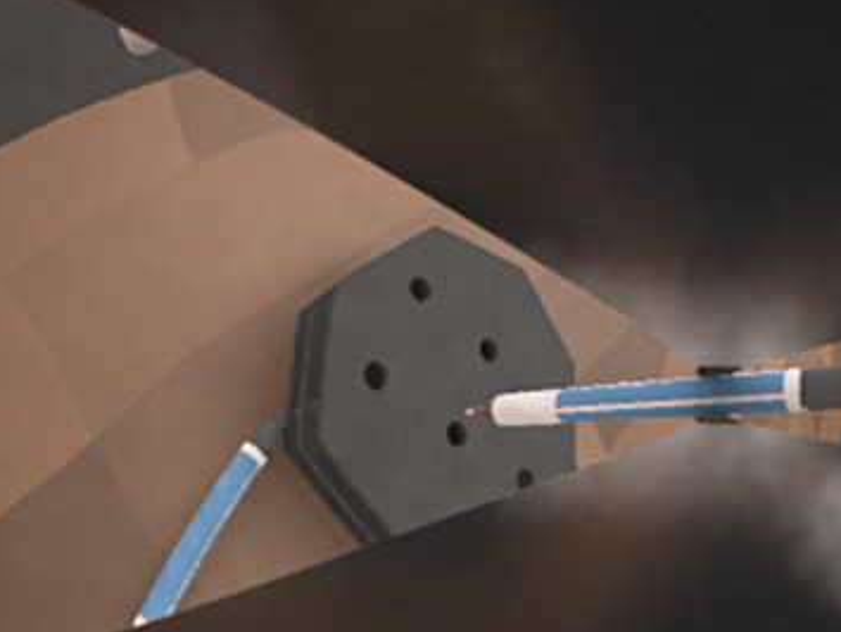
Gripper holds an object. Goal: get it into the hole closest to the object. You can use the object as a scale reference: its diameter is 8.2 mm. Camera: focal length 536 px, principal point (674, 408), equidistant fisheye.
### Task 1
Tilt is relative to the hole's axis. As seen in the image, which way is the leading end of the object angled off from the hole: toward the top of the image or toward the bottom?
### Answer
top
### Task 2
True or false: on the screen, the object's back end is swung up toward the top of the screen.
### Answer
False
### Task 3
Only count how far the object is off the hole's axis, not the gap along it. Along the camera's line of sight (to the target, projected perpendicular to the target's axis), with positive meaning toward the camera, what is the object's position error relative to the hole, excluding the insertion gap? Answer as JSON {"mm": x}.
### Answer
{"mm": 6}
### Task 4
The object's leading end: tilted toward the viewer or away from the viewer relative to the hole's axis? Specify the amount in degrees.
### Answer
Away, 1.0°
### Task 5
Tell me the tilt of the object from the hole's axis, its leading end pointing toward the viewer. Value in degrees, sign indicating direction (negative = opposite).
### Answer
-1.0
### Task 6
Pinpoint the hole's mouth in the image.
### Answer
(457, 434)
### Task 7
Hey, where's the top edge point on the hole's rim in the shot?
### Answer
(454, 420)
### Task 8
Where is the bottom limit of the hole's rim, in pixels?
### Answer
(460, 447)
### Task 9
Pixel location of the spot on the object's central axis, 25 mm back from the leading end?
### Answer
(528, 408)
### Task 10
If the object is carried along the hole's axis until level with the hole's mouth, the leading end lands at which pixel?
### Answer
(439, 419)
